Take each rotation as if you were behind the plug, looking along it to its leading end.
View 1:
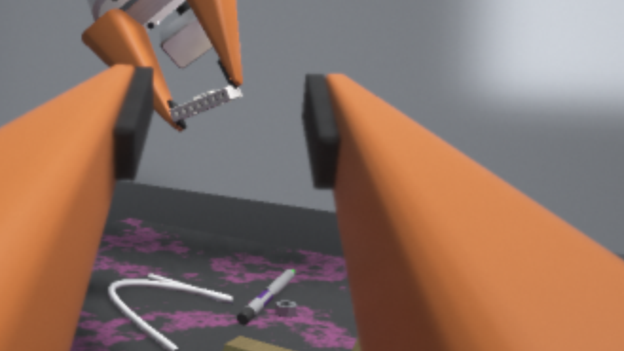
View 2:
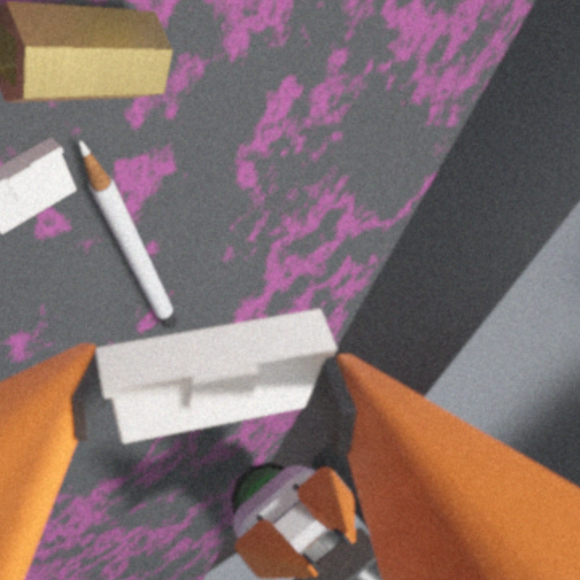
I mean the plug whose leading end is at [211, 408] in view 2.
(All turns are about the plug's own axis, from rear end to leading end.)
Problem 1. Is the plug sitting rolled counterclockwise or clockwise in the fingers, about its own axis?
Counterclockwise

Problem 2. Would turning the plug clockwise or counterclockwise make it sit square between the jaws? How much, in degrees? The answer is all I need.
16° clockwise
